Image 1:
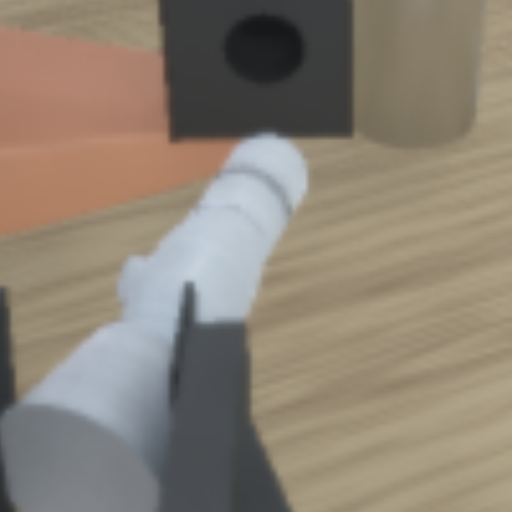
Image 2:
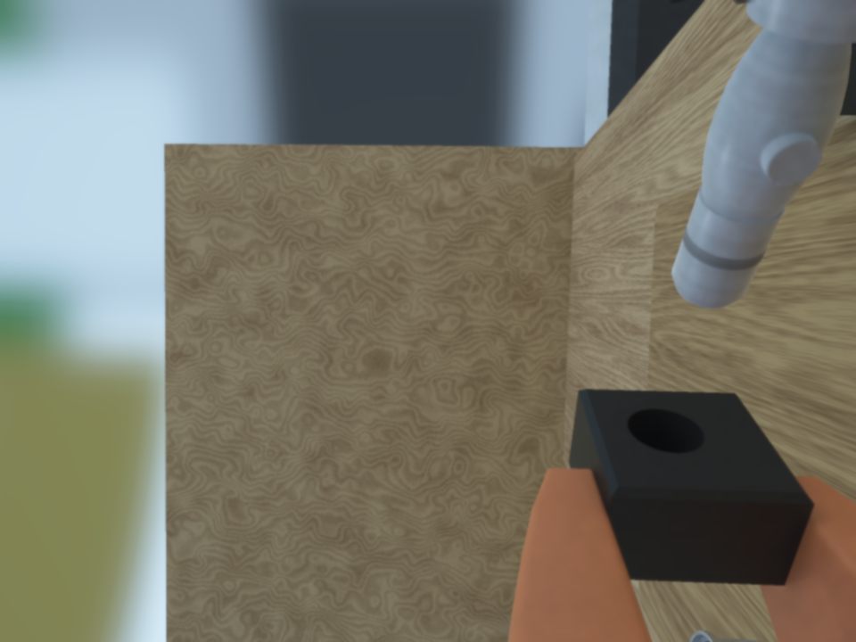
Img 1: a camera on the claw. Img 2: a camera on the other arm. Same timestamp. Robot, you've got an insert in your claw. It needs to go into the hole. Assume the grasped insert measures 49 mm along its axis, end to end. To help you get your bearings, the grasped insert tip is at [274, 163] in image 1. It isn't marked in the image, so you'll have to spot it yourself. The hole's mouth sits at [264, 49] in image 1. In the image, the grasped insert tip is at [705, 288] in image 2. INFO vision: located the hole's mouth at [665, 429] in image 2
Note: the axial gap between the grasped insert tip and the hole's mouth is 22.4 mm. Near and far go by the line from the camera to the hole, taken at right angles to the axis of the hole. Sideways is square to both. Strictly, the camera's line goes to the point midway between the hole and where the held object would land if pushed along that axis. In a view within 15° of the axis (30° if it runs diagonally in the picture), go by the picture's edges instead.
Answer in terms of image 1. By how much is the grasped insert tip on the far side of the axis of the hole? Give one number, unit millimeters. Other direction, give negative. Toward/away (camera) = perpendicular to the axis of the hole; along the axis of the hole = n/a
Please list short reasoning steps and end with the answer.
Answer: Image 1: tip at [274, 163], hole at [264, 49]
Image 2: tip at [705, 288], hole at [665, 429]
Let g be the gap along the axis, d the offset away from image 1's camera, and s the offset to the right in image 1
s ≈ 1.7 mm
In image 1 it looks 13.4 mm out along the axis: 0.53 g + 0.85 d - 0.01 s = 13.4
In image 2 it looks 19.8 mm out along the axis: 0.83 g + 0.18 d + 0.53 s = 19.8
Solving: g = 22.4 mm, d = 1.8 mm
Answer: 1.8
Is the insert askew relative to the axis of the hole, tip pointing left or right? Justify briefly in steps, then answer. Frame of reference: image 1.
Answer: Tip at [274, 163]
30 mm back along its center line: [167, 334]
If it were straight, that would be at [269, 349]
The difference has a component of 102.9 px left
At about 10.13 px/mm, that's 102.9 / 10.13 = 10.2 mm
Its rear end leans asin(10.2 / 30) = 20° that way, so its tip points right
Answer: Right
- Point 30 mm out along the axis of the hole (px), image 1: [258, 190]
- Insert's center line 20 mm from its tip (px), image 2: [757, 159]
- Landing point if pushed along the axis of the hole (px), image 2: [675, 423]
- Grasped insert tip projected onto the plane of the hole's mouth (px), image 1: [277, 61]
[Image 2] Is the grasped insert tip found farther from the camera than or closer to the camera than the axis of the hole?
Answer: Farther
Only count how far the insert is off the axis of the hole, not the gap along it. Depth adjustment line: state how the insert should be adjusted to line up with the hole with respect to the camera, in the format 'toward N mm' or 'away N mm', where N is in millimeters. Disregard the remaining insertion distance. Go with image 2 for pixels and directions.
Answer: toward 2.2 mm
